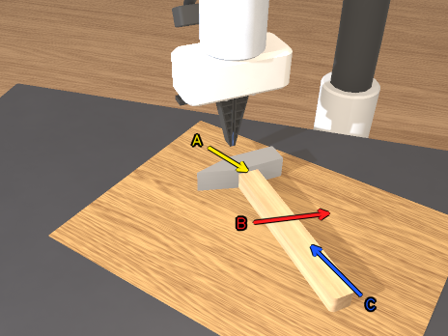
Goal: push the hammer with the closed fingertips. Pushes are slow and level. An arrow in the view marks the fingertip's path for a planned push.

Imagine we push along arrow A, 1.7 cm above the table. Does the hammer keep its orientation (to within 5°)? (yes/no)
yes
